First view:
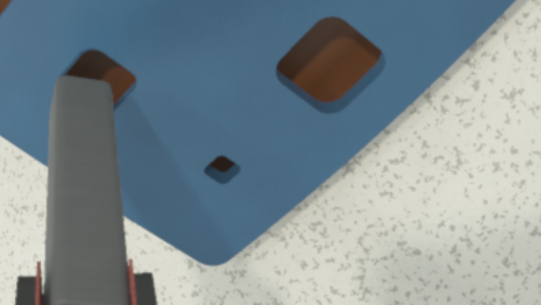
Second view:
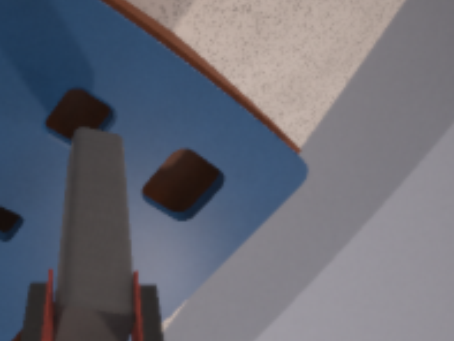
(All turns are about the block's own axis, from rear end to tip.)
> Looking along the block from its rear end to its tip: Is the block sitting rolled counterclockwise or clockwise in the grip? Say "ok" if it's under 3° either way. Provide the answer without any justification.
Clockwise

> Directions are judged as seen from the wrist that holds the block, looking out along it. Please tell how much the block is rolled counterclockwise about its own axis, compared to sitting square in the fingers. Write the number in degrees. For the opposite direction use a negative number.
-11.8

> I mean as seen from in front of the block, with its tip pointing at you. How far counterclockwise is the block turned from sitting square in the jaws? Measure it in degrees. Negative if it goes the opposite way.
+11.8
